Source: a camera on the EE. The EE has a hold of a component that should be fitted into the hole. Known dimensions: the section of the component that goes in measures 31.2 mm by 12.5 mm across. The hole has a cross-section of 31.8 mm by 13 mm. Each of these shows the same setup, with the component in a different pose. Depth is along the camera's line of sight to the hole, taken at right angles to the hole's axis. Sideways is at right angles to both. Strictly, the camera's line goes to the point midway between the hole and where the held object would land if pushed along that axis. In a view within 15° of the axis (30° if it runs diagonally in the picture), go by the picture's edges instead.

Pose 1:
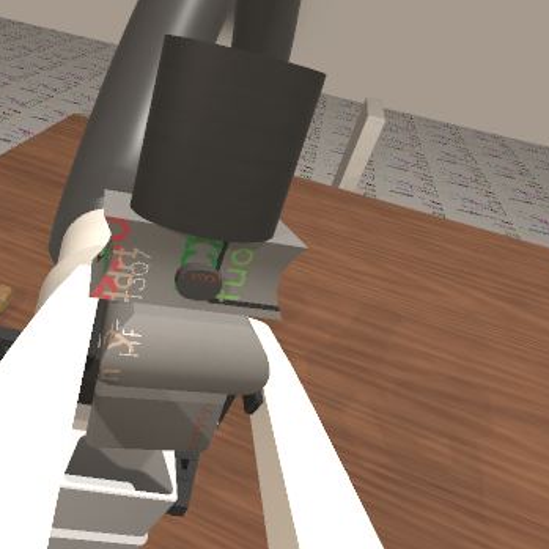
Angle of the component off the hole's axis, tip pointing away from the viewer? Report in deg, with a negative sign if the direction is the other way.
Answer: -6.4
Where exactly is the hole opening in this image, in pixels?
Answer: (121, 463)

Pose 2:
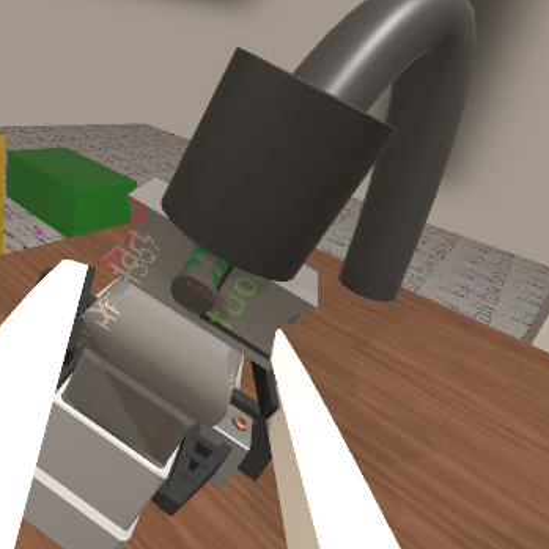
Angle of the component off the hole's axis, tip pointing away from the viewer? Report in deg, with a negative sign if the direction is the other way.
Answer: -0.2
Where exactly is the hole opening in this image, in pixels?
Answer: (121, 415)

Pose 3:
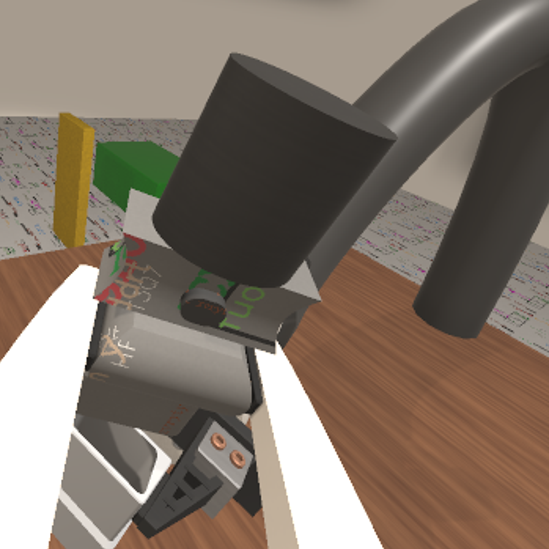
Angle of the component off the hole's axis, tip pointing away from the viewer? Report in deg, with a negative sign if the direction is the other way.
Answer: 0.0
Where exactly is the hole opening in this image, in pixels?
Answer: (113, 436)

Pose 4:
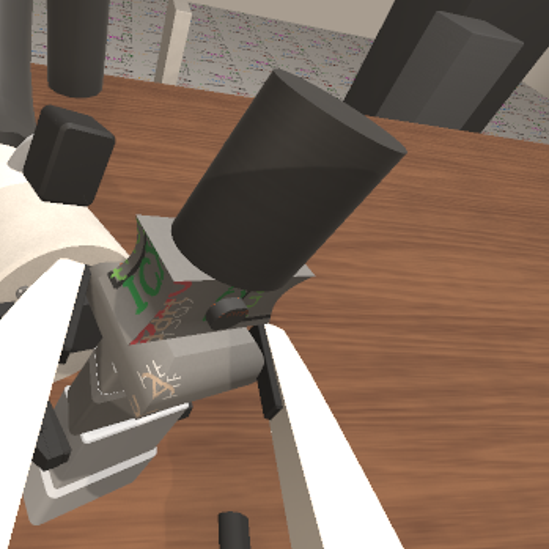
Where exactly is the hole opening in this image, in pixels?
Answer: (130, 396)
